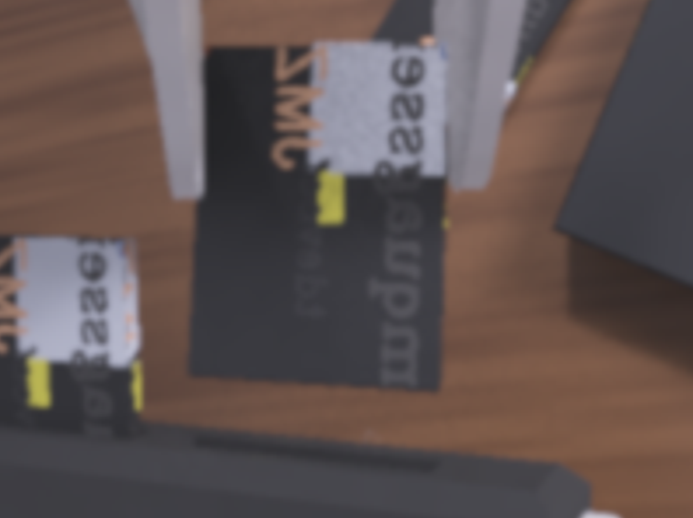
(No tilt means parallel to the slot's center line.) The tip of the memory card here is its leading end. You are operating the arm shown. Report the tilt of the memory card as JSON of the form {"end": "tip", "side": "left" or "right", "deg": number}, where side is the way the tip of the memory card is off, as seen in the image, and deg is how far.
{"end": "tip", "side": "left", "deg": 4}
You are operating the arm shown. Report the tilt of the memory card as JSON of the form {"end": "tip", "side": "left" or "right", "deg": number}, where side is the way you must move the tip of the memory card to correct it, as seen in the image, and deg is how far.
{"end": "tip", "side": "right", "deg": 4}
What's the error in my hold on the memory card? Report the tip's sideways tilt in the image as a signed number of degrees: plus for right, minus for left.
-4°
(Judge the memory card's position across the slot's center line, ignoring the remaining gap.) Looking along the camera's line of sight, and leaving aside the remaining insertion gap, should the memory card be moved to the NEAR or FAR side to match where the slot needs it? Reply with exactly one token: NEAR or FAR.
NEAR
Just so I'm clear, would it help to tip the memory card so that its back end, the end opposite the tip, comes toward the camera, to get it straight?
Yes
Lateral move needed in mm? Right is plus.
-0.8 mm
